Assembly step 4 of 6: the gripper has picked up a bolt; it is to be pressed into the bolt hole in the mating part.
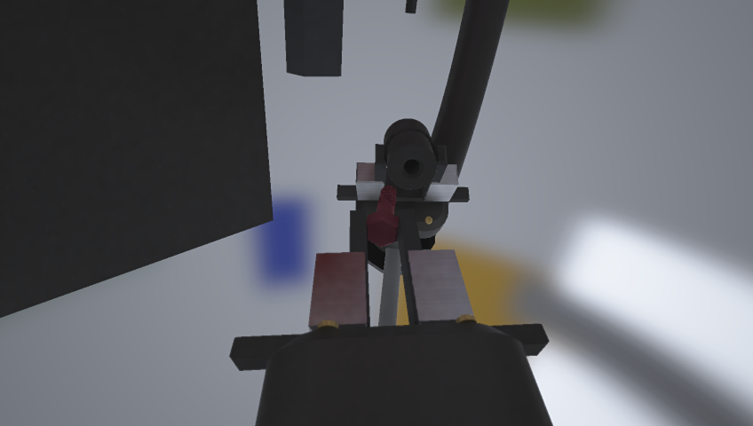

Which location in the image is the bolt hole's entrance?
(412, 168)
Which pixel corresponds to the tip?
(388, 192)
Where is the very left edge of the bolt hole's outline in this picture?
(403, 169)
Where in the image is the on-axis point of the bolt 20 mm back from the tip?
(384, 213)
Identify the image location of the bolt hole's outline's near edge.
(411, 160)
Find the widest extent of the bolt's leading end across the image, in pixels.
16
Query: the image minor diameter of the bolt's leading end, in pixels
14
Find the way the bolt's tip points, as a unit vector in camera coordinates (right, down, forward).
[0.10, -0.50, 0.86]
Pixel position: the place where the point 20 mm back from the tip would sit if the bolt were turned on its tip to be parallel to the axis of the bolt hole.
(389, 215)
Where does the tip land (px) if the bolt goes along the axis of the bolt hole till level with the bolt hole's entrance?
(388, 182)
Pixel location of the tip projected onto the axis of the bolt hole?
(414, 177)
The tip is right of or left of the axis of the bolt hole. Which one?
Left
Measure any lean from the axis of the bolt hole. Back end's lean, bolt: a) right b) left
b
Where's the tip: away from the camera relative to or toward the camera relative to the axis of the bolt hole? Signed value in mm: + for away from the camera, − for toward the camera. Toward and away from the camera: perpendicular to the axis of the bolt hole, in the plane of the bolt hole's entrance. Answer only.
6
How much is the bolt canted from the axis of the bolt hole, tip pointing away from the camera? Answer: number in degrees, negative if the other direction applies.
3
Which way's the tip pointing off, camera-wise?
Away from the camera.
